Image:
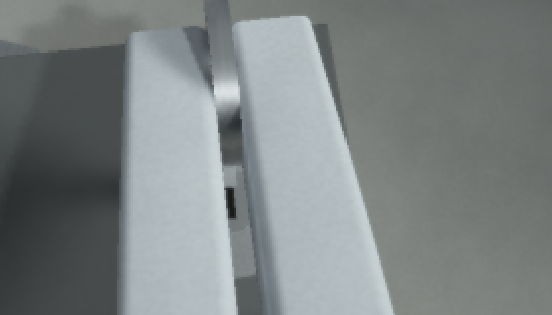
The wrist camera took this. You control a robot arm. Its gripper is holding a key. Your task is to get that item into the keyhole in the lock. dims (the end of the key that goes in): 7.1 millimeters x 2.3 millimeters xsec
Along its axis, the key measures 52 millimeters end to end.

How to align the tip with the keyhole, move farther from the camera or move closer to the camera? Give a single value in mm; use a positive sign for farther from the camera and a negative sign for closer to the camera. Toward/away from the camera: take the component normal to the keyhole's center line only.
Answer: -3.0
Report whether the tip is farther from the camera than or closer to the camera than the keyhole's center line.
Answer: Farther
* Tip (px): (228, 174)
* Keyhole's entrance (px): (227, 200)
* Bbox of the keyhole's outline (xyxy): [218, 181, 236, 220]
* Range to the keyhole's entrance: 17.0 cm
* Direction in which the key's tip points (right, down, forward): [0.07, 0.51, 0.86]
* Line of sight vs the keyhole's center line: 17.4°
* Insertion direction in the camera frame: [0.07, 0.50, 0.86]
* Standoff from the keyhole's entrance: 7.4 mm
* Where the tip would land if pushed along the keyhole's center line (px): (229, 186)
